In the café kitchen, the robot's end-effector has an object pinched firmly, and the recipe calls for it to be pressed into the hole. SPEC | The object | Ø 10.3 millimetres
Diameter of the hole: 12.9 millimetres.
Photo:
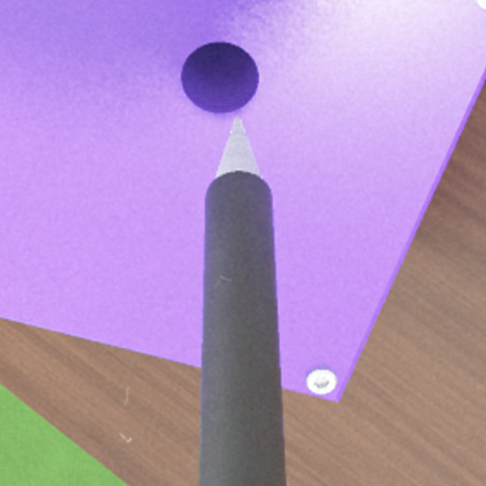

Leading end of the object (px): (237, 119)
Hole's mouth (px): (220, 78)
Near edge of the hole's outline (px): (220, 41)
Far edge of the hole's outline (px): (219, 113)
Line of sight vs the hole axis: 25°
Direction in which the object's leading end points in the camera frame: [-0.01, -0.61, 0.79]
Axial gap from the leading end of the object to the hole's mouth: 1.9 mm
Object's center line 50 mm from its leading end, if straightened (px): (236, 289)
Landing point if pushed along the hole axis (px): (237, 114)
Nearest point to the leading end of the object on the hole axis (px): (219, 83)
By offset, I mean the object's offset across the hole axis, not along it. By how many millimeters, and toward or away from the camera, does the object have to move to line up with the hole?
6.5 mm toward the camera.
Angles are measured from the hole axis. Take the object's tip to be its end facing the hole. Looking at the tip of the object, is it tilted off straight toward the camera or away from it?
Toward
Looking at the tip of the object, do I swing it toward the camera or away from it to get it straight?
Away
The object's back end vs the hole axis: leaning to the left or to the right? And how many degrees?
Right, 1°
